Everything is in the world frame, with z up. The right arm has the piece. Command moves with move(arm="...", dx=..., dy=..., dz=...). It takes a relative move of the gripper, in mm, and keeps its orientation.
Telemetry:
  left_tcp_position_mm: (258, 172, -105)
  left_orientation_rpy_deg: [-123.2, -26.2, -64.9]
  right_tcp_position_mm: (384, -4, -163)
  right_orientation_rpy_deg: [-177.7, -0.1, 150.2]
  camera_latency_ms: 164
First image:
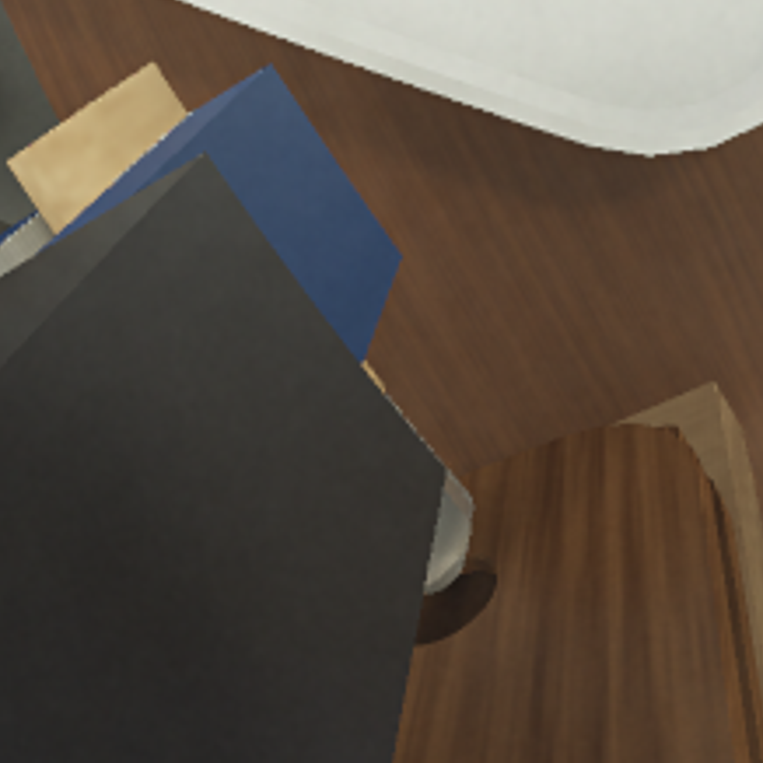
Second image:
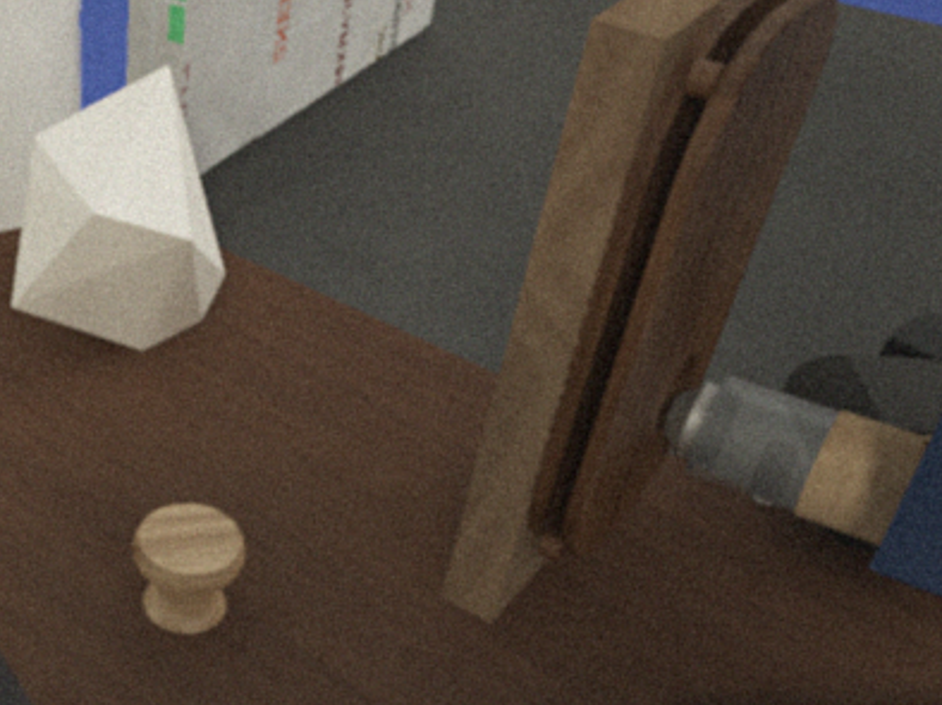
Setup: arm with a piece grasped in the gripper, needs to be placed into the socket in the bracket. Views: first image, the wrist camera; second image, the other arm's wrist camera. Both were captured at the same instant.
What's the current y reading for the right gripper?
-4 mm
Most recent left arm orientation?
[-123.2, -26.2, -64.9]
